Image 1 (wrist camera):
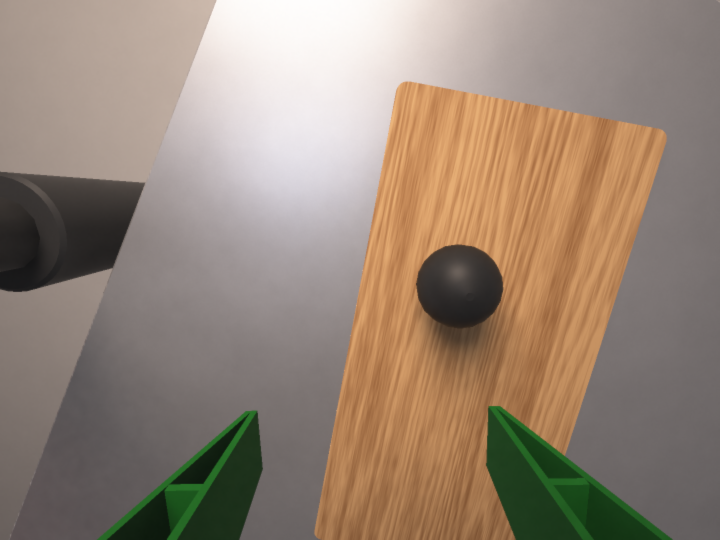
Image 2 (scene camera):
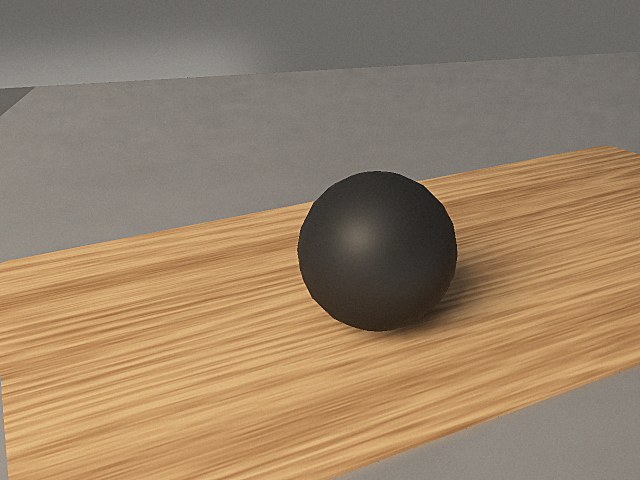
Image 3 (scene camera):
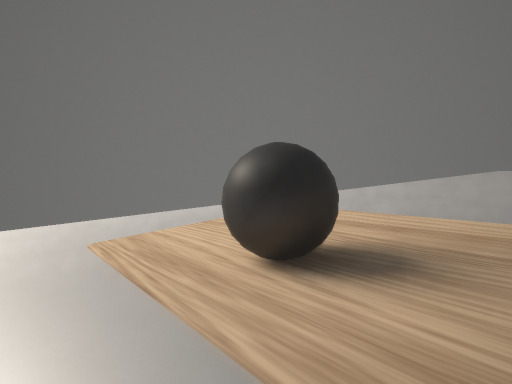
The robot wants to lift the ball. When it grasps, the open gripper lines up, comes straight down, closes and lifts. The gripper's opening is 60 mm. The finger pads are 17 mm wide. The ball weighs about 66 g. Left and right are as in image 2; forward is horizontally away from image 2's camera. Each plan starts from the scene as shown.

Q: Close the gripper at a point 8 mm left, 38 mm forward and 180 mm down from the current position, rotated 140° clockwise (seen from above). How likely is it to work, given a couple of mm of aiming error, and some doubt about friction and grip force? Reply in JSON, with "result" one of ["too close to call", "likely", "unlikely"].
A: {"result": "unlikely"}

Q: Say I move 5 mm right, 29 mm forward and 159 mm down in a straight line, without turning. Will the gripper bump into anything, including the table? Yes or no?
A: Yes

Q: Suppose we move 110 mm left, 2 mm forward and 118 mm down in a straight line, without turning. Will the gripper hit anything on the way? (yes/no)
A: no

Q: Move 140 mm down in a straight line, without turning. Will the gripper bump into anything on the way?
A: No.

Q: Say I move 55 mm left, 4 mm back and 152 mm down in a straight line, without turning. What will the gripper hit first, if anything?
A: Nothing
